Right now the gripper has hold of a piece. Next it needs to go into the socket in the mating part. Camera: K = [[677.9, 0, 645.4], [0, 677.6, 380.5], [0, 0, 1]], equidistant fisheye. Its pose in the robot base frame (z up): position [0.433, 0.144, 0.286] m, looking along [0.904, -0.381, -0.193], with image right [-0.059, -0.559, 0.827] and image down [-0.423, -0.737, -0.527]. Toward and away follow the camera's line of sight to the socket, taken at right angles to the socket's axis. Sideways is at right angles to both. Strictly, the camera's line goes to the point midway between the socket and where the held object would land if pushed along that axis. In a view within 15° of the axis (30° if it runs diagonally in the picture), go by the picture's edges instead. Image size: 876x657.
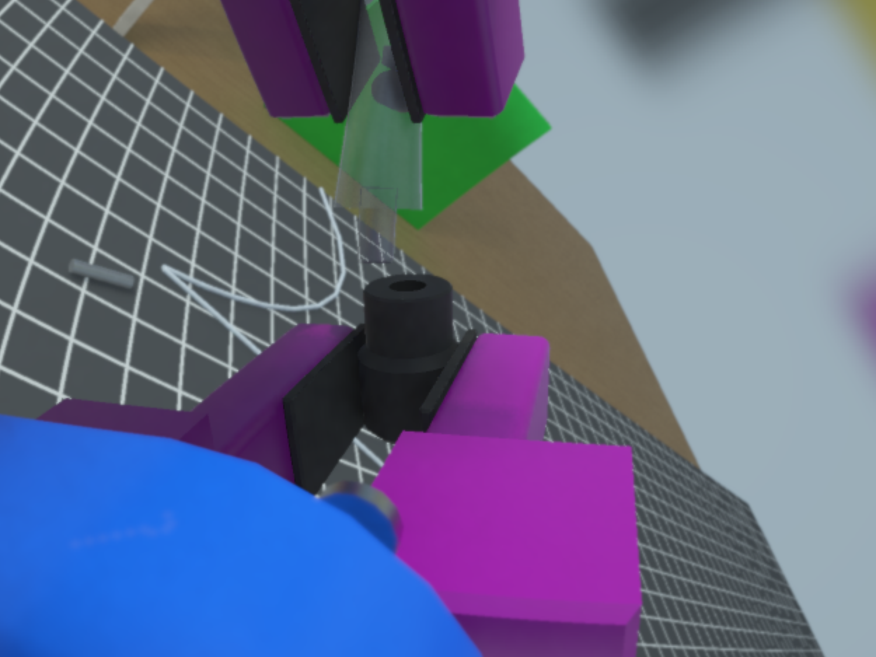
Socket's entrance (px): [407, 285]
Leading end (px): [375, 262]
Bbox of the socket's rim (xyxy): [389, 280, 426, 291]
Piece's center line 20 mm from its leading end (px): [383, 127]
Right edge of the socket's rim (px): [426, 284]
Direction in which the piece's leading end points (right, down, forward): [-0.09, 0.97, 0.23]
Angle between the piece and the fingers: 49°
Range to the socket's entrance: 10.5 cm
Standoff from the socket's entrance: 4.0 mm
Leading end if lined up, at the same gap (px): [407, 260]
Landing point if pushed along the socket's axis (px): [376, 288]

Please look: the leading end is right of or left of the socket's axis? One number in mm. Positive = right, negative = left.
-4.8

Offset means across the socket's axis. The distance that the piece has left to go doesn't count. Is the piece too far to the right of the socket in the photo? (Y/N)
N

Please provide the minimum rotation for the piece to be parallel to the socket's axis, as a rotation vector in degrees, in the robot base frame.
[0, -7, 9]

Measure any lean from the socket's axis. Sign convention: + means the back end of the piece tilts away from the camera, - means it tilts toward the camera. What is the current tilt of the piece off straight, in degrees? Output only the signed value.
+11

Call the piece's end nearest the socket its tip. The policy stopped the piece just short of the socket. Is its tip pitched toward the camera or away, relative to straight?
Its tip is pitched toward the camera.

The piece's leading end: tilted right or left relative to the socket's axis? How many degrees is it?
Left, 4°

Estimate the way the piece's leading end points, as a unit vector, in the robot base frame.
[-0.20, -0.75, -0.63]

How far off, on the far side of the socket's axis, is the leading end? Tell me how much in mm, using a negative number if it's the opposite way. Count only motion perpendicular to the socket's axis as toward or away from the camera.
-0.3

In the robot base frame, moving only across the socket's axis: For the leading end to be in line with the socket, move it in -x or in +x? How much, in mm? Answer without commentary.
+x, 1.7 mm
